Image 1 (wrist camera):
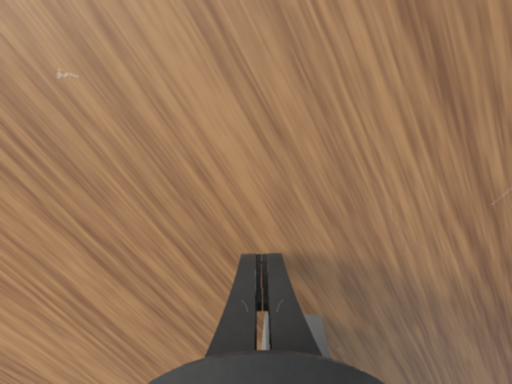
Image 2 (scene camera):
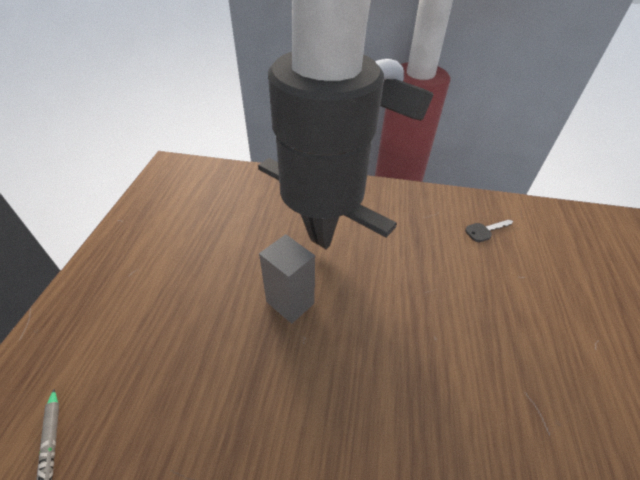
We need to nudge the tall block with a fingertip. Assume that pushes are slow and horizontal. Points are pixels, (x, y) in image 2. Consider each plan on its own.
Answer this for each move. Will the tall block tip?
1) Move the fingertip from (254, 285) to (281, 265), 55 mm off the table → Yes
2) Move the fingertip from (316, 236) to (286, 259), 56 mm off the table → Yes
